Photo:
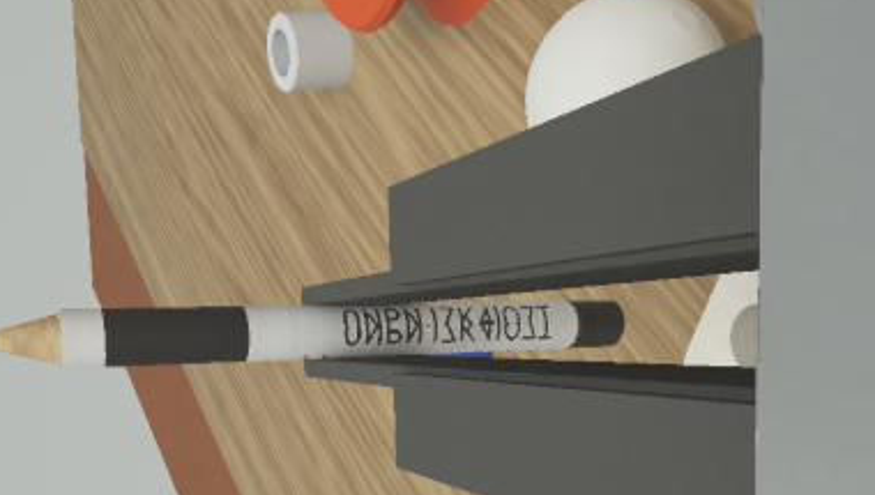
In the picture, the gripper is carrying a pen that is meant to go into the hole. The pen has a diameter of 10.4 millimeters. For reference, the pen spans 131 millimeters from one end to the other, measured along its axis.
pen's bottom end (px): [613, 323]
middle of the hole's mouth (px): [762, 342]
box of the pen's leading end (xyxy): [601, 304, 624, 342]
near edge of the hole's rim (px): [794, 335]
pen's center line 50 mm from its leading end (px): [410, 329]
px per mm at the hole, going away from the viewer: 3.7
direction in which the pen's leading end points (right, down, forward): [0.92, -0.07, 0.39]
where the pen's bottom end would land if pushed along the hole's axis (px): [699, 302]

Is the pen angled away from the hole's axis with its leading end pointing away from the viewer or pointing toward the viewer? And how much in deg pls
toward, 3°

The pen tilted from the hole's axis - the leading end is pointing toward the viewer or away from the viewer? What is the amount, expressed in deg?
toward, 3°

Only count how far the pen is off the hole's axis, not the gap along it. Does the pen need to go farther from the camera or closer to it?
Closer to the camera, by 15 mm.

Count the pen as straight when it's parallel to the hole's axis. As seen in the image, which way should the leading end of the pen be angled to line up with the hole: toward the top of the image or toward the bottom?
top
